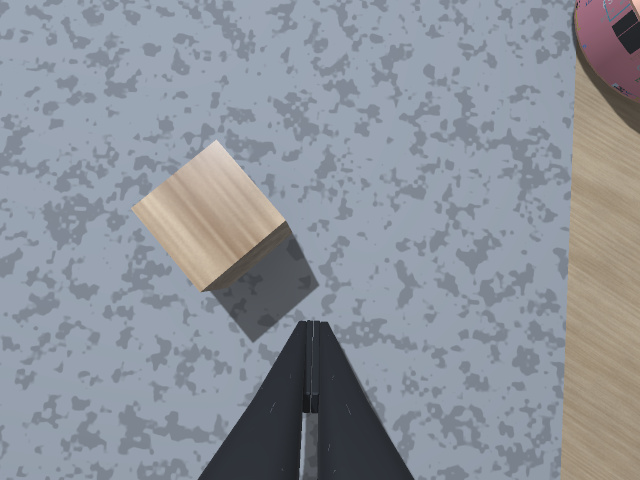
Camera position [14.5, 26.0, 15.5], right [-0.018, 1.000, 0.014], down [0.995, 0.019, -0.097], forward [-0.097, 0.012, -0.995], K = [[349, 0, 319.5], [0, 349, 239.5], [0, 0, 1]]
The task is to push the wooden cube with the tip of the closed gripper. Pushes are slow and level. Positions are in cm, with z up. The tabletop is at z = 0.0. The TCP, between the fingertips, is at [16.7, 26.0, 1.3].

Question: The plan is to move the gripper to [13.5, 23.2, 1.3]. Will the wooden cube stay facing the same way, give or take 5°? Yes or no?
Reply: Yes

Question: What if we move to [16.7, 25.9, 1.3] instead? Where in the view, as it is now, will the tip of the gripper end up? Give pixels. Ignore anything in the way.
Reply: [311, 328]
